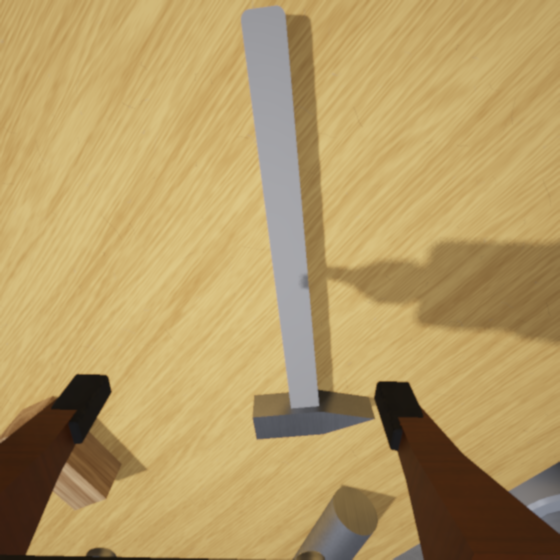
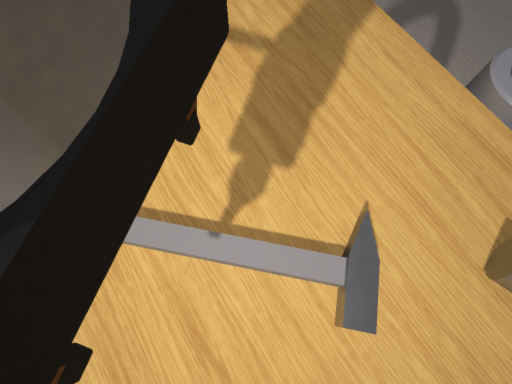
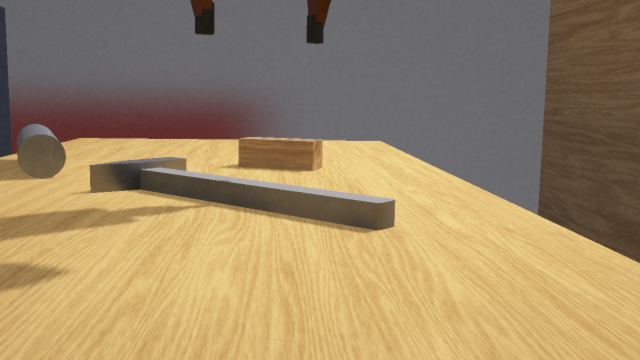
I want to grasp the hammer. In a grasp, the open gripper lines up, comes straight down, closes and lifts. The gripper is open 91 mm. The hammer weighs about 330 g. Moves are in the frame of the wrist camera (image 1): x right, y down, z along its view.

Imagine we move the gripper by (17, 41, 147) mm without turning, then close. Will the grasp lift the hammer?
Yes.
